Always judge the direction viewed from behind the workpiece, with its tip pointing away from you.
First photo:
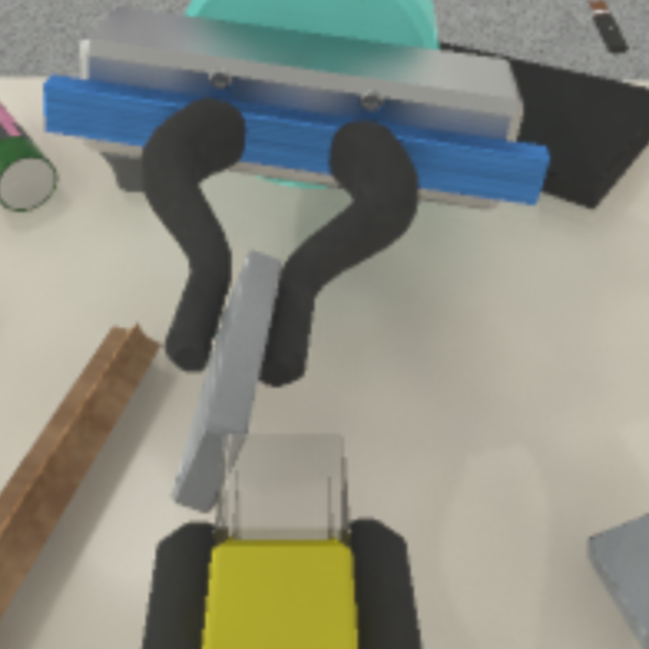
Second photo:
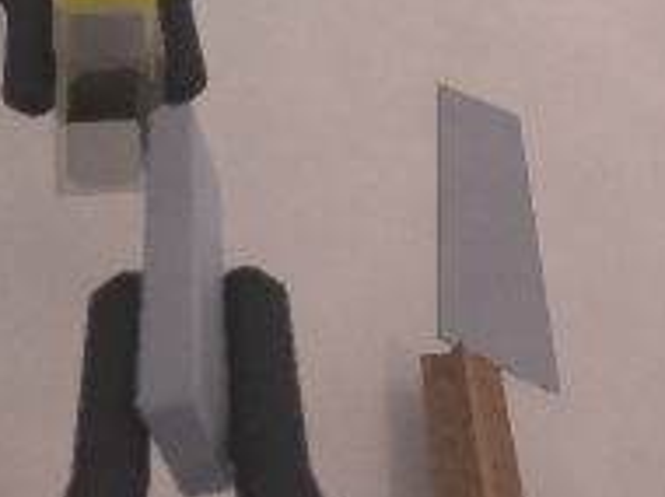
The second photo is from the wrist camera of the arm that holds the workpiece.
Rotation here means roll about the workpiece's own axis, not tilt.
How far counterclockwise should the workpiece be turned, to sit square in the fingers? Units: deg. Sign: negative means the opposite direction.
-13

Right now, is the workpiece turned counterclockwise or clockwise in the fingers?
counterclockwise

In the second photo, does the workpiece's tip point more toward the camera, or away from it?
away
